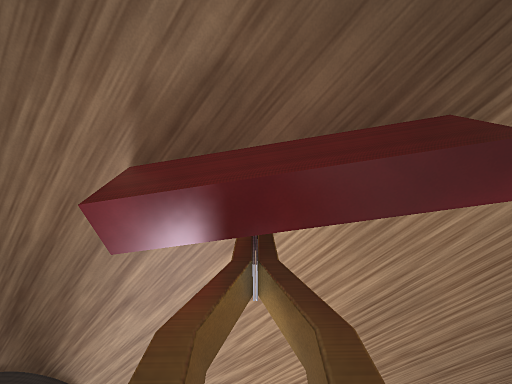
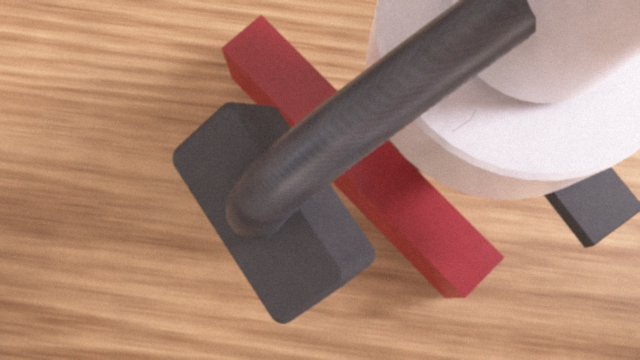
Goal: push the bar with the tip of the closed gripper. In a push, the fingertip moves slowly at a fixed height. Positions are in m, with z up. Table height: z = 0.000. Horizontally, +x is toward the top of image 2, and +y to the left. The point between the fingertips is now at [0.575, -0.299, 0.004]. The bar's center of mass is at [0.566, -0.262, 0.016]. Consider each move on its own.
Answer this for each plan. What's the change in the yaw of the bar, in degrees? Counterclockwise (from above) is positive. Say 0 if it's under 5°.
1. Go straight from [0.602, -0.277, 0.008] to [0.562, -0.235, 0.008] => 36
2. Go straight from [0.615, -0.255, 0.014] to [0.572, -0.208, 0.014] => 41
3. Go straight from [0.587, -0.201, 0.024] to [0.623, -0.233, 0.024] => -27
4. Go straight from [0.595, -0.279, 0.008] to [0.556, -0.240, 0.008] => 30
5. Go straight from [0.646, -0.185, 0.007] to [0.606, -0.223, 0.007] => 0
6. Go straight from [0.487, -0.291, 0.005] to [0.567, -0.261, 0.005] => 17
